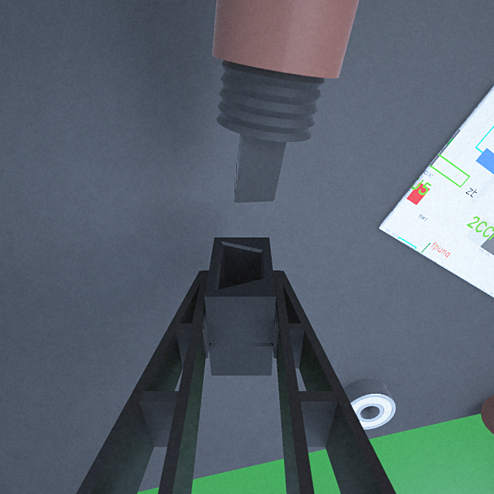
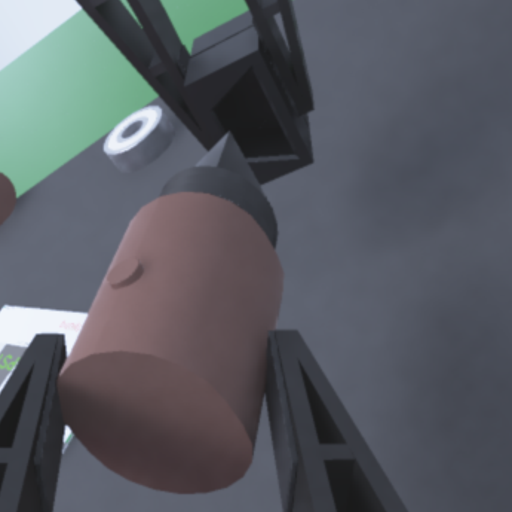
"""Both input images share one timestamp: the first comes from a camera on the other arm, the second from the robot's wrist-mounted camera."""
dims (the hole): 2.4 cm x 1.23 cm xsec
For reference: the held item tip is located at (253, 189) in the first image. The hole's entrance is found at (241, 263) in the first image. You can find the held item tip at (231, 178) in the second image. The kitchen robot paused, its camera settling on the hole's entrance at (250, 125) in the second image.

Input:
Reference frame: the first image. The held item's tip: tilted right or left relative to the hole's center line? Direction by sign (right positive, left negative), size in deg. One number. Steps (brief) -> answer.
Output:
Tip at (253, 189)
30 mm back along its center line: (275, 59)
If it were straight, that would be at (254, 58)
The difference has a component of 20.7 px right
At about 4.65 px/mm, that's 20.7 / 4.65 = 4.5 mm
Its back end leans asin(4.5 / 30) = 9° that way, so its tip points left
Answer: -9
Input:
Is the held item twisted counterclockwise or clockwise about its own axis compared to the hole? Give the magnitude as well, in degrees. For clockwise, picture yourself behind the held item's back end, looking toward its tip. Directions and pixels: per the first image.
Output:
1° counterclockwise
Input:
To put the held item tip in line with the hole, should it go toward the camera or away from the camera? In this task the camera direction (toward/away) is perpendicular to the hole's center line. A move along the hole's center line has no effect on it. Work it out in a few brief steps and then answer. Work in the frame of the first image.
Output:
The first image: tip at (253, 189), hole at (241, 263)
The second image: tip at (231, 178), hole at (250, 125)
Let g be the gap along the axis, d the offset away from the first image's camera, and s the offset to the right in the first image
s ≈ 3.4 mm
In the first image it looks 19.3 mm out along the axis: 0.83 g + 0.56 d - 0.01 s = 19.3
In the second image it looks 10.7 mm out along the axis: 0.43 g + 0.81 d + 0.41 s = 10.7
Solving: g = 24.2 mm, d = -1.4 mm
Answer: Away
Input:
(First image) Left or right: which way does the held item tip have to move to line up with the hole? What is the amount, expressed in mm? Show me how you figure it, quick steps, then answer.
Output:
Tip at (253, 189), hole at (241, 263)
Gap along the axis ≈ 24.3 mm
Pushed straight in, it lands at (252, 265)
Its miss has a component of 11.3 px right
Scale that way ≈ 3.32 px/mm
Offset = 11.3 / 3.32 = 3.4 mm
Answer: 3.4 mm left
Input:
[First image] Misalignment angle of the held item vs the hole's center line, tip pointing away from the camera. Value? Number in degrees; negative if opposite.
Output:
1
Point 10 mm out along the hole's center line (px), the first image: (240, 234)
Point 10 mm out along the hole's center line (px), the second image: (249, 145)
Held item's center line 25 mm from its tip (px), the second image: (208, 250)
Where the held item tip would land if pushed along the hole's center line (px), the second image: (234, 127)
